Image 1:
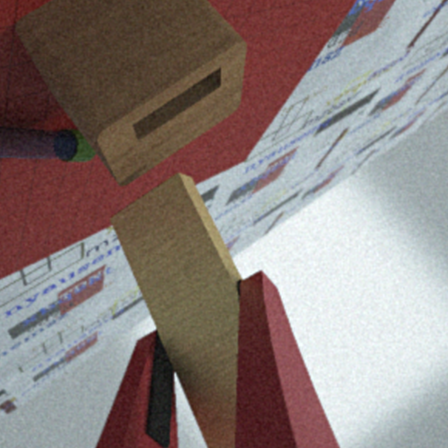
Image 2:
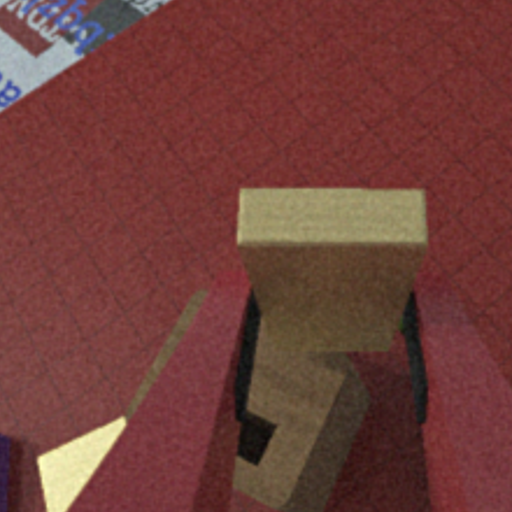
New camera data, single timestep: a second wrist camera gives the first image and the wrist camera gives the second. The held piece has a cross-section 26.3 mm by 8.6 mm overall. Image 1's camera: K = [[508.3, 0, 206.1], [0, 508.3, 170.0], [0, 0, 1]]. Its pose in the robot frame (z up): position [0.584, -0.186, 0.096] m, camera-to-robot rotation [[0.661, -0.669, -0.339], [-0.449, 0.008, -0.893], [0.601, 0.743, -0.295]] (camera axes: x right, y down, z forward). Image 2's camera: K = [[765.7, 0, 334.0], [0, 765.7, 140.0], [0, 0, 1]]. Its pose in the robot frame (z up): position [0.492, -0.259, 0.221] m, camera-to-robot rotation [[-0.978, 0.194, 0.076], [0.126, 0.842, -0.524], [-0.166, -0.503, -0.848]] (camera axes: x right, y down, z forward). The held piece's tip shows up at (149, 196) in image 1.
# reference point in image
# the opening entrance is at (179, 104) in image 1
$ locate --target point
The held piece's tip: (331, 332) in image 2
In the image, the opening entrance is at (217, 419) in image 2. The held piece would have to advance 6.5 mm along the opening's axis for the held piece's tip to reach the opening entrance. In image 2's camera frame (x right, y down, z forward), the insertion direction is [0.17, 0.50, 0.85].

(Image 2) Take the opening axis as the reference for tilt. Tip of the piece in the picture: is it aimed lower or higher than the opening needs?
higher
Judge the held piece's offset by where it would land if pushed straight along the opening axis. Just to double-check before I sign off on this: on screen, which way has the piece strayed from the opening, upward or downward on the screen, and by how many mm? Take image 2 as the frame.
Upward, 17.4 mm
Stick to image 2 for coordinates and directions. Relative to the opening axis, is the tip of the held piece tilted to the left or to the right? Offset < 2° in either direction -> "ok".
Left
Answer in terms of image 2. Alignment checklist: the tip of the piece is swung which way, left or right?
left
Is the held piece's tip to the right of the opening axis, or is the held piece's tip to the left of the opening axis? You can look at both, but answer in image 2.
Right
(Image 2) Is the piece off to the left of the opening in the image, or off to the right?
It's off to the right.
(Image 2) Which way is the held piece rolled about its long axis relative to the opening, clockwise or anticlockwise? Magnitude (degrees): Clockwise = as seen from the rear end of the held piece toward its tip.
Anticlockwise, 25.5°
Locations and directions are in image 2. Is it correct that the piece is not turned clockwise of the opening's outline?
Yes
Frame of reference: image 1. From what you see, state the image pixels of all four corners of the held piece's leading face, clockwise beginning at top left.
(111, 216), (177, 172), (188, 176), (124, 218)
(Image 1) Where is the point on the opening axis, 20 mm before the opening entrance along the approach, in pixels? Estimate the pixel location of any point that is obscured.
(225, 161)
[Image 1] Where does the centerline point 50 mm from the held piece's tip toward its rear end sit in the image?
(223, 354)
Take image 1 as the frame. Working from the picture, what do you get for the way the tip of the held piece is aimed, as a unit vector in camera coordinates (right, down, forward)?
[-0.44, -0.83, 0.34]
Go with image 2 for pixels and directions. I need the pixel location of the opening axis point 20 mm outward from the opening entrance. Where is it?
(190, 401)
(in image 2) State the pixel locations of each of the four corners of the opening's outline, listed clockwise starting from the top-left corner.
(180, 376), (277, 425), (257, 467), (159, 414)
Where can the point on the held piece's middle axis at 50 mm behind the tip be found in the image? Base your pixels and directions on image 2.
(332, 275)
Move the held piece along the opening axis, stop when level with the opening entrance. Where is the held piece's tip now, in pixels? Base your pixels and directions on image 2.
(336, 340)
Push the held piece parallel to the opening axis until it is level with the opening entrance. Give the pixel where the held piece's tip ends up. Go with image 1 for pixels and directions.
(137, 180)
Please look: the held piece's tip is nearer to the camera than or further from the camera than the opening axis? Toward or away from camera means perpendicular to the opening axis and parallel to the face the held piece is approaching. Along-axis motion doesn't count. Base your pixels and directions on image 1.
Further
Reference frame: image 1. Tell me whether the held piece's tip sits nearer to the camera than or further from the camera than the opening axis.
Further
